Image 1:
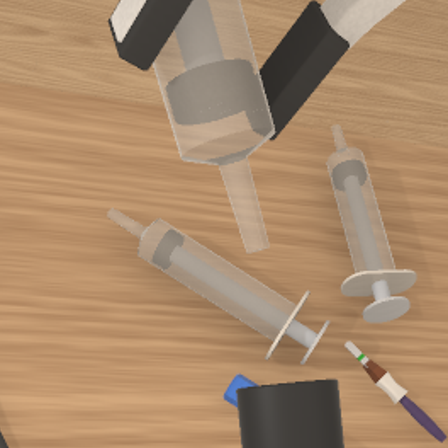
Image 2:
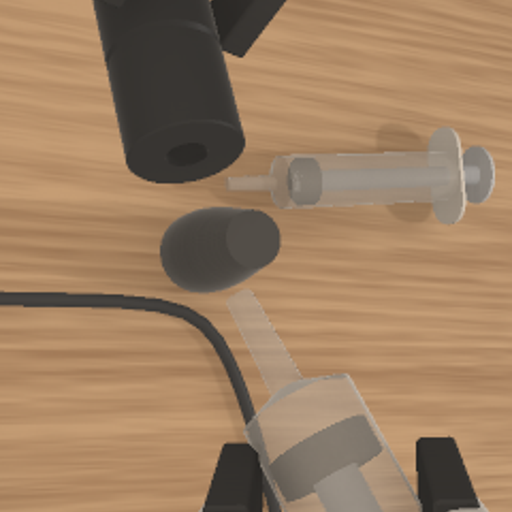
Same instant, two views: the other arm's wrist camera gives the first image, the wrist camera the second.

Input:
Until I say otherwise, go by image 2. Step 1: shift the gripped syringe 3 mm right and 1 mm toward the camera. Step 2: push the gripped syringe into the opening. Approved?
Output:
No. That move goes the wrong way. Swing the gripped syringe's tail end 14 degrees left, pivoting on its leading end. Move the gripped syringe 3 mm left and 1 mm toward the camera. Then push it straight in.
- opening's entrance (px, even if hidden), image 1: (286,383)
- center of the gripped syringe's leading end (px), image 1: (258,250)
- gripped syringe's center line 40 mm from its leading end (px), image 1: (200,46)
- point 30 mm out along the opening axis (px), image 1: (272,239)
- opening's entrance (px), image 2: (187,154)
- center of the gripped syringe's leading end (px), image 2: (238,296)
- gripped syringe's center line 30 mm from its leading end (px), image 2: (322,452)
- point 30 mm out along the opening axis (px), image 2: (223,310)
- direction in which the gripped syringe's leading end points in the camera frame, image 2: [-0.47, -0.84, 0.26]
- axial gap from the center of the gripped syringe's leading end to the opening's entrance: 28 mm
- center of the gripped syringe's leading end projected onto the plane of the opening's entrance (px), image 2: (204,154)
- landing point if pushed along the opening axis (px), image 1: (271,385)
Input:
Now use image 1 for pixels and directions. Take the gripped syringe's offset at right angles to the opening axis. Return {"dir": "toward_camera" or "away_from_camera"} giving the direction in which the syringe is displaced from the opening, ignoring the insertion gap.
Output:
{"dir": "toward_camera"}
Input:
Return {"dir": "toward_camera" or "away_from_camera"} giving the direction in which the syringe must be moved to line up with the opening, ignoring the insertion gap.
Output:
{"dir": "away_from_camera"}
